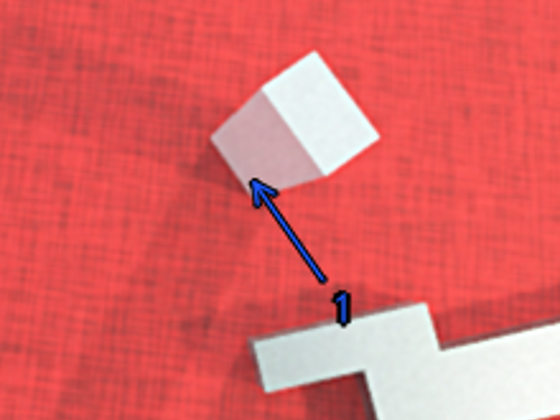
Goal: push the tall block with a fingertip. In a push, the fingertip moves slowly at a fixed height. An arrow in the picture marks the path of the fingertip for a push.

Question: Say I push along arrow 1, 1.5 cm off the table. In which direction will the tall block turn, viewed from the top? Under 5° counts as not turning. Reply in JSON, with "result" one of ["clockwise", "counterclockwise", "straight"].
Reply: {"result": "clockwise"}
